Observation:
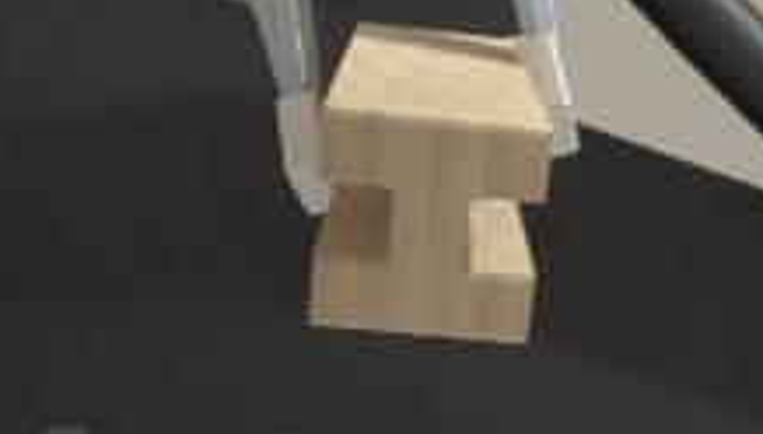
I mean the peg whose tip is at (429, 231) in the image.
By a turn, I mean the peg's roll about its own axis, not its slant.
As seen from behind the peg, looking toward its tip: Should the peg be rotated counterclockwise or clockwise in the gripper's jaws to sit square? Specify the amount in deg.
clockwise, 21°
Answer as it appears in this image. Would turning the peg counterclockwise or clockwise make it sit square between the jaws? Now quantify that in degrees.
counterclockwise, 21°
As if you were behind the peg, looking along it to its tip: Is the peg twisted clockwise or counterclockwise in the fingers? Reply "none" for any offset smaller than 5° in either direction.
counterclockwise
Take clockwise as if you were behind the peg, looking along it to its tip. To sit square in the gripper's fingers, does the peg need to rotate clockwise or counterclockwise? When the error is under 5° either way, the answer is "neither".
clockwise
